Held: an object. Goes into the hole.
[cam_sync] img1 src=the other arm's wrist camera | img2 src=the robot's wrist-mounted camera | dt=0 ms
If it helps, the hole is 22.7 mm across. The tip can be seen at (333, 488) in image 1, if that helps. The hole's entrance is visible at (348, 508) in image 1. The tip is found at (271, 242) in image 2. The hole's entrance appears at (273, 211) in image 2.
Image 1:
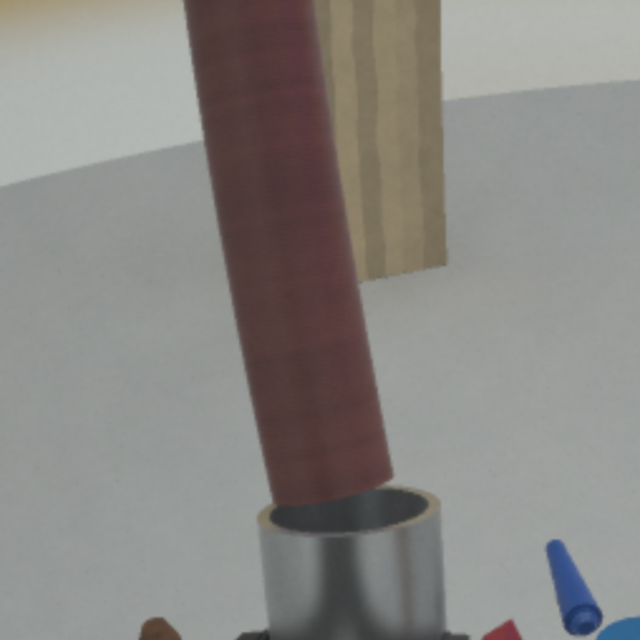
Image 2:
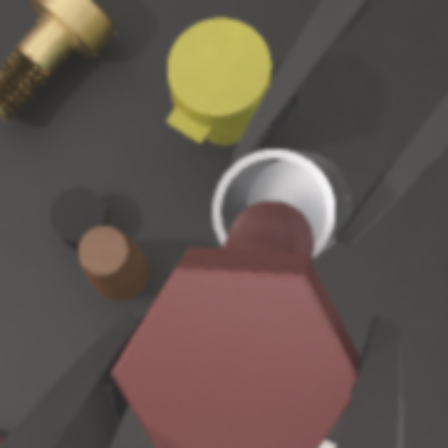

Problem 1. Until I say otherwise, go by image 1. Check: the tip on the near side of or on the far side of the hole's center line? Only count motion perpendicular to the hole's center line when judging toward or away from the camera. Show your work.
Tip at (333, 488), hole at (348, 508)
Gap along the axis ≈ 1.6 mm
Pushed straight in, it lands at (333, 498)
Its miss has a component of 11.4 px to the far side
Scale that way ≈ 1.87 px/mm
Offset = 11.4 / 1.87 = 6.1 mm
Answer: Far side

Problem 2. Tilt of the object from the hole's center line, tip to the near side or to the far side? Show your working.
If it were straight, the object would be seen about 75° from end-on
It's seen about 80° from end-on
Its rear end leans 80 - 75 = 5° to the far side, so its tip points to the near side
Answer: Near side

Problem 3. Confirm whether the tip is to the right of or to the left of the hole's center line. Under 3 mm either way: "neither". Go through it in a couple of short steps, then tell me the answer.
Tip at (333, 488), hole at (348, 508)
Gap along the axis ≈ 1.6 mm
Pushed straight in, it lands at (333, 498)
Its miss has a component of 14.2 px left
Scale that way ≈ 6.99 px/mm
Offset = 14.2 / 6.99 = 2.0 mm
Answer: neither

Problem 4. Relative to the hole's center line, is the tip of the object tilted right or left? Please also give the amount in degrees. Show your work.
Tip at (333, 488)
50 mm back along its center line: (270, 147)
If it were straight, that would be at (317, 138)
The difference has a component of 48.2 px left
At about 7.26 px/mm, that's 48.2 / 7.26 = 6.6 mm
Its rear end leans asin(6.6 / 50) = 8° that way, so its tip points right
Answer: Right, 8°
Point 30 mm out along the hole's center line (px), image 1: (337, 295)
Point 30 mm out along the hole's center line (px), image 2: (249, 218)
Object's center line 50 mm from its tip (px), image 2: (256, 298)
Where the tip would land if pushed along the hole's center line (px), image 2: (272, 241)
